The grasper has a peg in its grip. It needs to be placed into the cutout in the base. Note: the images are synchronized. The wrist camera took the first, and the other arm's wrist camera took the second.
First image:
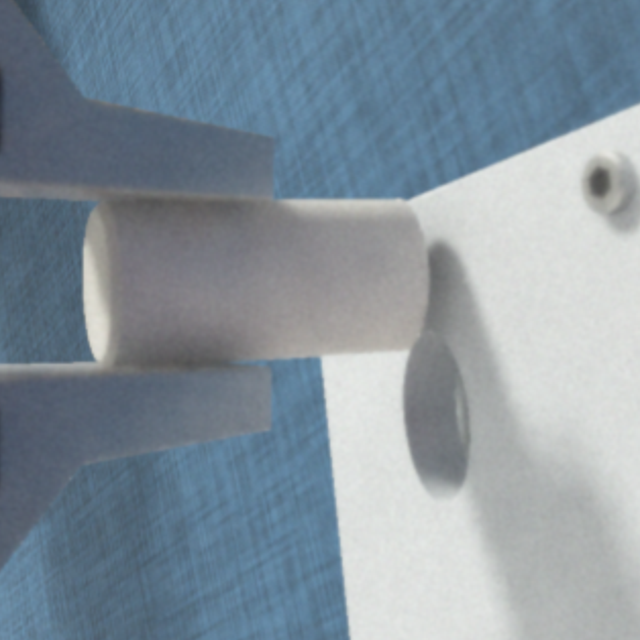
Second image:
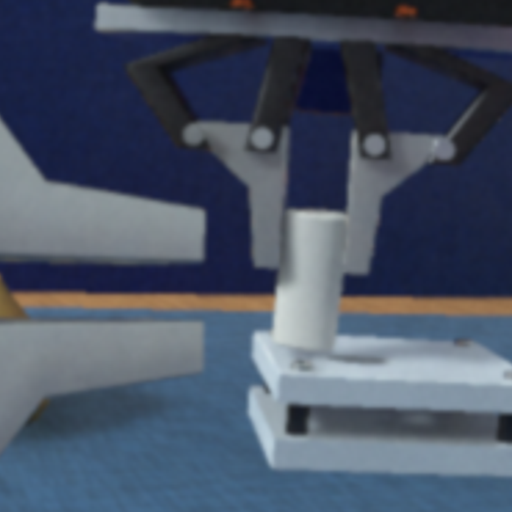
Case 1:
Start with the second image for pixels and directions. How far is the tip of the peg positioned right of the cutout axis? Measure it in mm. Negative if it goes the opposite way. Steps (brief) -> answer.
Tip at (303, 346), cutout at (361, 360)
Gap along the axis ≈ 2.2 mm
Pushed straight in, it lands at (302, 355)
Its miss has a component of 59.2 px left
Scale that way ≈ 4.38 px/mm
Offset = 59.2 / 4.38 = 13.5 mm
Answer: -13.5

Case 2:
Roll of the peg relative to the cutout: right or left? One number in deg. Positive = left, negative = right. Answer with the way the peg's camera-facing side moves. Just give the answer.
11

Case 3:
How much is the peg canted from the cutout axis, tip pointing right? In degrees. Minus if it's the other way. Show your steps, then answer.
Tip at (303, 346)
30 mm back along its center line: (316, 216)
If it were straight, that would be at (313, 215)
The difference has a component of 3.5 px right
At about 4.47 px/mm, that's 3.5 / 4.47 = 0.8 mm
Its back end leans asin(0.8 / 30) = 2° that way, so its tip points left
Answer: -2

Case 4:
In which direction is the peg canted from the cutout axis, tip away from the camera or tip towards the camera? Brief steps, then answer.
If it were straight, the peg would be seen about 80° from end-on
It's seen about 77° from end-on
Its back end leans 80 - 77 = 3° towards the camera, so its tip points away from the camera
Answer: away

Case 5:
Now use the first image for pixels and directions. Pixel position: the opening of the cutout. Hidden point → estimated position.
(435, 416)

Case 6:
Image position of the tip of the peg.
(409, 275)

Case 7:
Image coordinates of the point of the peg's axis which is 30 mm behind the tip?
(108, 285)

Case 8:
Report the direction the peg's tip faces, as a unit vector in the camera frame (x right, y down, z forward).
[0.89, -0.03, 0.45]

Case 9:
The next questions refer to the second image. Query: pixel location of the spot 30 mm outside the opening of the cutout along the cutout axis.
(372, 229)

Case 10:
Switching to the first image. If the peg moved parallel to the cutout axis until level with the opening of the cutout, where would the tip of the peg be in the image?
(428, 275)
